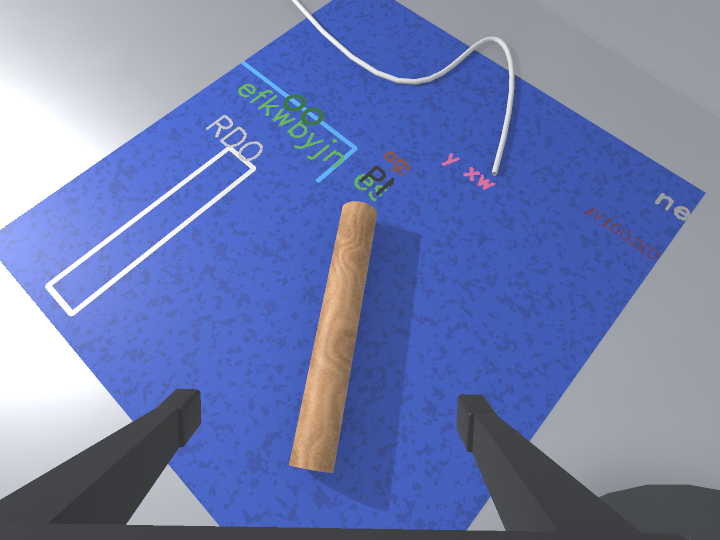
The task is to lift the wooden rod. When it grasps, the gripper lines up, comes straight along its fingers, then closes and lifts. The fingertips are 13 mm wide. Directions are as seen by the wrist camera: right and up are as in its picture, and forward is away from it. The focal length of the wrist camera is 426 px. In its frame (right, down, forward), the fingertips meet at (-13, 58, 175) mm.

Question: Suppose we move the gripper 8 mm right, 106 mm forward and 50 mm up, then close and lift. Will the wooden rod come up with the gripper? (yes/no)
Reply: yes
